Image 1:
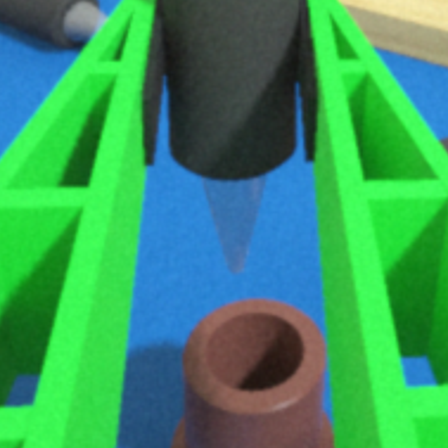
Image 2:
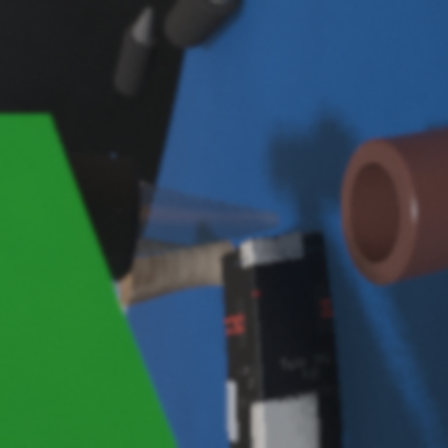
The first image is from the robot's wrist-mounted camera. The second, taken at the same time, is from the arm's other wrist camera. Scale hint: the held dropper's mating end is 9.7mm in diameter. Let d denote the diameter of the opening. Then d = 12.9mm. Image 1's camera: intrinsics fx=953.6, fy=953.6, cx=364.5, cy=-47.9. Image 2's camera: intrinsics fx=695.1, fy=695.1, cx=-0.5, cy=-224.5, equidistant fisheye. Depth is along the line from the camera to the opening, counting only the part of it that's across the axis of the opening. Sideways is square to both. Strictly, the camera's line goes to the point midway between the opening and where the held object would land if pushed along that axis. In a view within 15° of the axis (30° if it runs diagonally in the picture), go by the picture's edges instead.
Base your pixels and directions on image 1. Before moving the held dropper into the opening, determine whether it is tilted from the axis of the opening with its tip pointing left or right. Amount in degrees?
1° right
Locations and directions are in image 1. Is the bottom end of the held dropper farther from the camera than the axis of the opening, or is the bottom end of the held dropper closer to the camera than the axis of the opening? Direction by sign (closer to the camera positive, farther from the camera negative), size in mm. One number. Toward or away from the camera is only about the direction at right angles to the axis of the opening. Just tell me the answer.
-3
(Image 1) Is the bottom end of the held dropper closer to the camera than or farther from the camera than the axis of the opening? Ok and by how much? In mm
3 mm farther
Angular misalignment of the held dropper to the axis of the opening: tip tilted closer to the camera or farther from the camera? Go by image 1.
closer
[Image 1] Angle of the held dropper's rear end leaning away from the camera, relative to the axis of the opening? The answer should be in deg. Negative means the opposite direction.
6
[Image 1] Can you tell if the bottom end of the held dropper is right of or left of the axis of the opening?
left
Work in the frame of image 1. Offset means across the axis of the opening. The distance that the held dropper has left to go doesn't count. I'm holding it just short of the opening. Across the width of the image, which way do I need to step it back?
To the right.
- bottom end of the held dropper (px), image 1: [235, 268]
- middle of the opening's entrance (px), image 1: [255, 350]
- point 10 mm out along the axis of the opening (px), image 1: [256, 293]
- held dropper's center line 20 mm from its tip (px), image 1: [233, 131]
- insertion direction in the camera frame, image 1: [-0.06, 0.90, 0.43]
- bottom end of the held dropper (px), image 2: [276, 219]
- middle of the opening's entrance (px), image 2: [373, 212]
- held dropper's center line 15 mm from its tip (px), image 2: [153, 220]
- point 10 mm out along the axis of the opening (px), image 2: [298, 225]
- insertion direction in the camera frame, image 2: [1.00, 0.03, -0.03]
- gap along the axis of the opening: 11 mm
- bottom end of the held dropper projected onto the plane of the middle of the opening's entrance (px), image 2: [358, 207]
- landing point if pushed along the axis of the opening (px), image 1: [235, 332]
